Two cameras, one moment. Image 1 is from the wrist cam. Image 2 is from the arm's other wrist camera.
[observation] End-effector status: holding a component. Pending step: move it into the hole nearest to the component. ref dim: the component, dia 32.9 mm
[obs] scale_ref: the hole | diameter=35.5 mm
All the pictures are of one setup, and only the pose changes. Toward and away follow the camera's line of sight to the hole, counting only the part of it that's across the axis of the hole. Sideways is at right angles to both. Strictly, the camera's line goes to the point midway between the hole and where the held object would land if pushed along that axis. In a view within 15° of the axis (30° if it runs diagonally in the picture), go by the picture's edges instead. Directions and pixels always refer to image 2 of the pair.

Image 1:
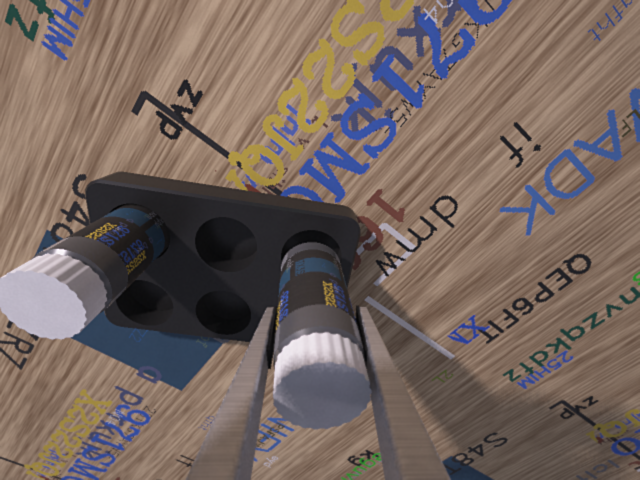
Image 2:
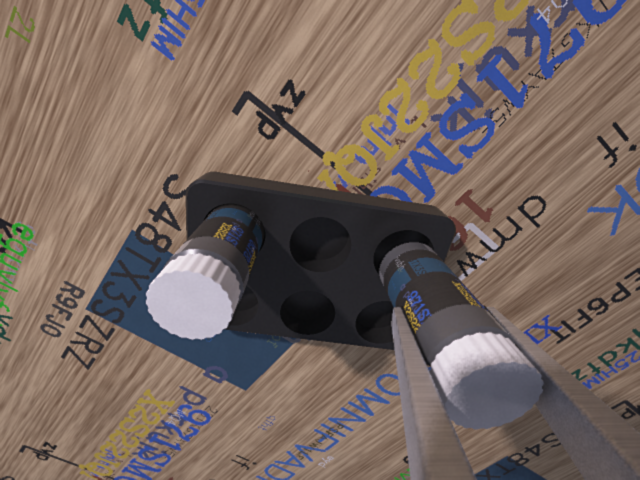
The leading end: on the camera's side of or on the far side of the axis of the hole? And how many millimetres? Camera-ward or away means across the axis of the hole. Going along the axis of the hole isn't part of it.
far side, 0.8 mm
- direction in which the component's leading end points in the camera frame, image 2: [-0.06, -0.41, 0.91]
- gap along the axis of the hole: 8.9 mm

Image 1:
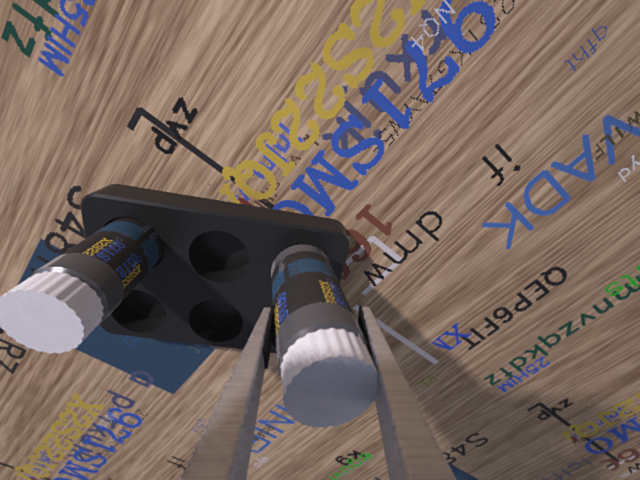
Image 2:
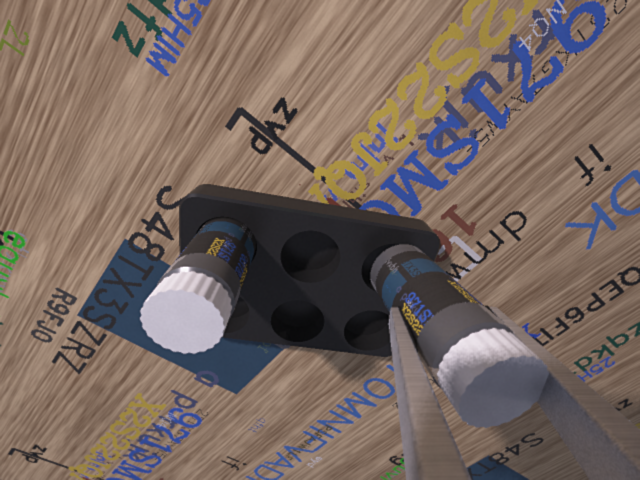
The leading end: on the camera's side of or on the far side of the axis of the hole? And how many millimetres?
camera's side, 7.0 mm
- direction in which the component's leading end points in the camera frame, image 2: [-0.17, -0.38, 0.91]
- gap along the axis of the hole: 12.2 mm

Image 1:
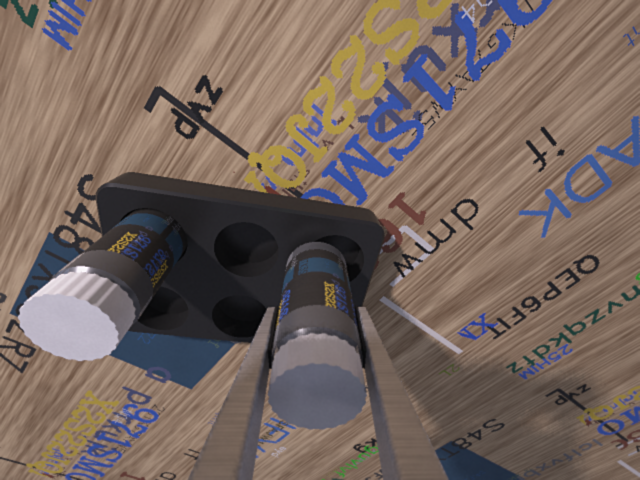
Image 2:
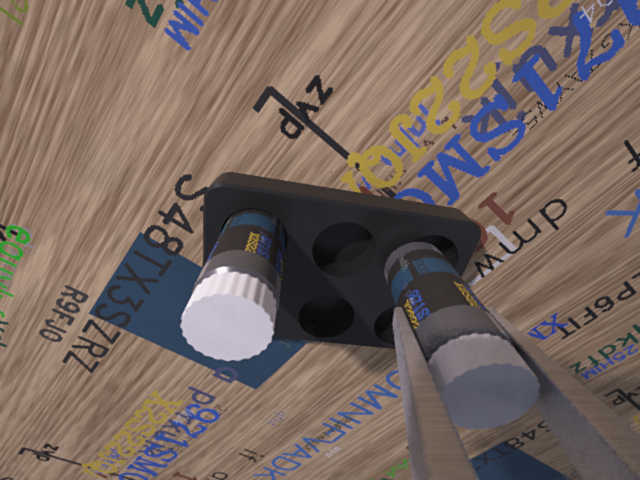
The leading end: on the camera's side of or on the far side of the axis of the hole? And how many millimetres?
camera's side, 6.1 mm
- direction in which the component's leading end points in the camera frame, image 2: [0.00, -0.42, 0.91]
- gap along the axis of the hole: 4.7 mm

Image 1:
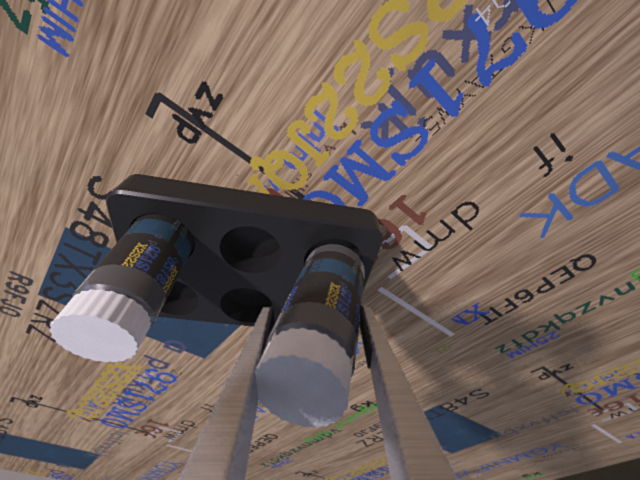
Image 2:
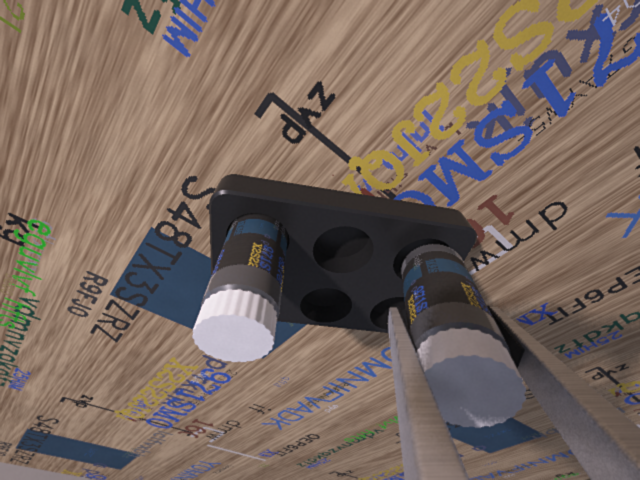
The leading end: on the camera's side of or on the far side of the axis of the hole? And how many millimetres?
camera's side, 4.8 mm
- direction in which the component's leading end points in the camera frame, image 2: [0.20, -0.38, 0.90]
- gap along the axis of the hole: 12.5 mm

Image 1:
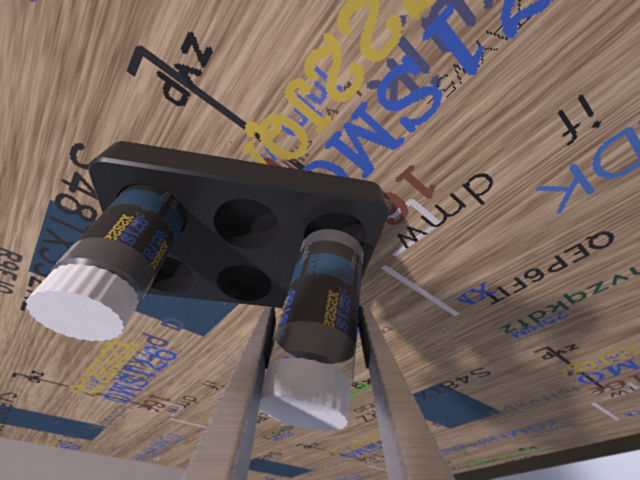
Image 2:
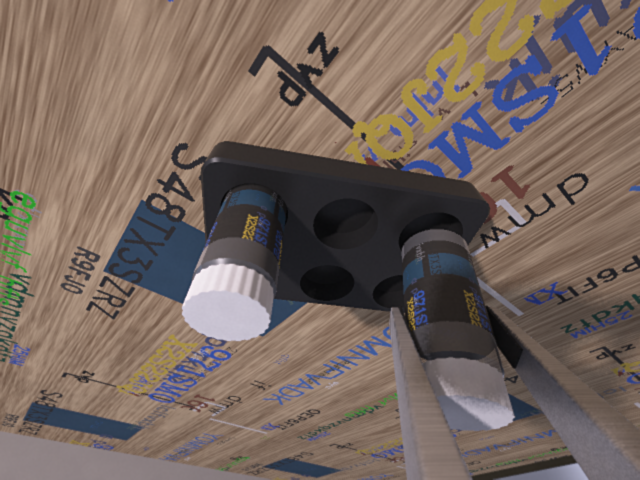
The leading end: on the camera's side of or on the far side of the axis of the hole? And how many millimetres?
camera's side, 1.8 mm
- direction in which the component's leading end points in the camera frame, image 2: [0.17, -0.66, 0.73]
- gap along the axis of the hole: 11.2 mm
